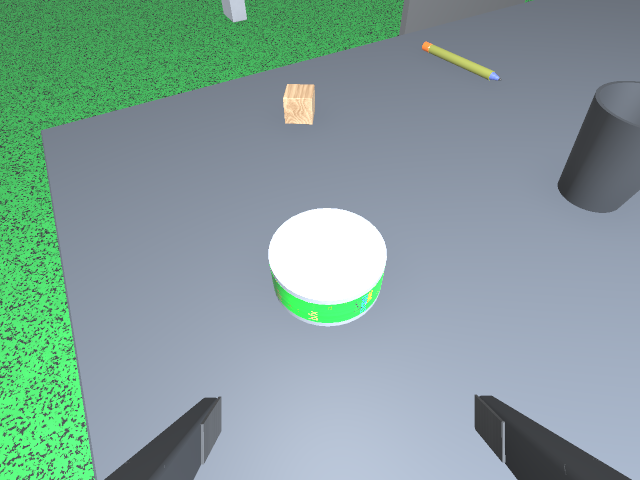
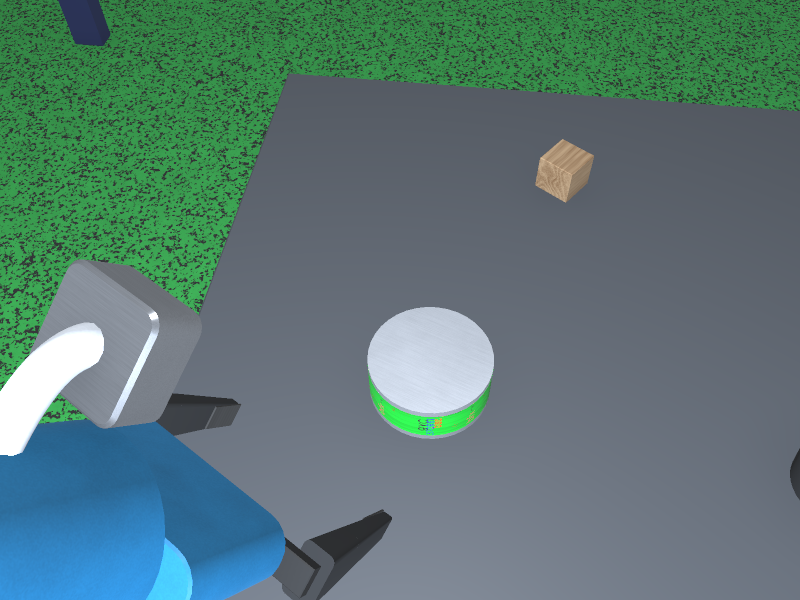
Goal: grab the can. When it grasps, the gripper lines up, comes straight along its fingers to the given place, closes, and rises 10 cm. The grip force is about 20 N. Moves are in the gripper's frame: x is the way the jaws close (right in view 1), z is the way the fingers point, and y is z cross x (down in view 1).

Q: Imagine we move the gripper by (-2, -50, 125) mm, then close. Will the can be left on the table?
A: No

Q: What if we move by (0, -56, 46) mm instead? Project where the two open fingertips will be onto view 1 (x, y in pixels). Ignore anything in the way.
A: (243, 264) and (436, 262)

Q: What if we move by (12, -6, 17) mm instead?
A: (259, 382) and (486, 381)

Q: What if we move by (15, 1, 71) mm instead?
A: (279, 359) and (449, 358)

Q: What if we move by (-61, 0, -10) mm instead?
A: (49, 427) and (319, 425)

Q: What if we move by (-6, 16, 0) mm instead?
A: (207, 454) and (459, 452)

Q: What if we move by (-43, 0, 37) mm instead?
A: (154, 379) and (355, 378)
